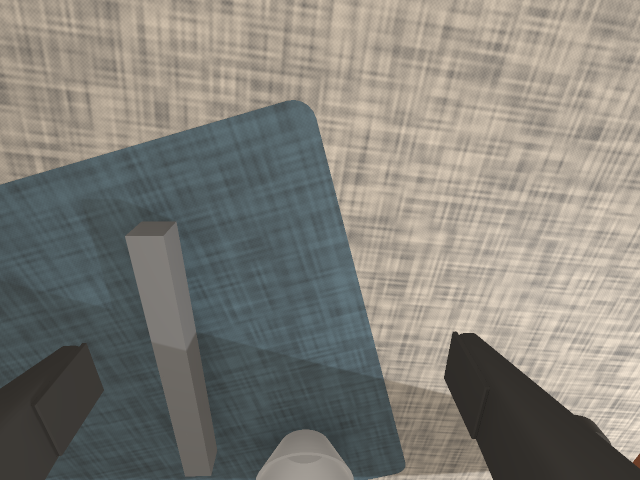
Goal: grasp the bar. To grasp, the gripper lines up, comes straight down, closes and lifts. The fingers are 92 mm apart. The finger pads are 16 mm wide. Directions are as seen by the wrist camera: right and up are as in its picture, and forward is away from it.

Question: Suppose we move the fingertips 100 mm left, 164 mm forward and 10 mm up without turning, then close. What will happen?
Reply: It's held firmly, and lifts cleanly.

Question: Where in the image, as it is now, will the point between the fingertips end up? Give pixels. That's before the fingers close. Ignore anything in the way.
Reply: (166, 270)
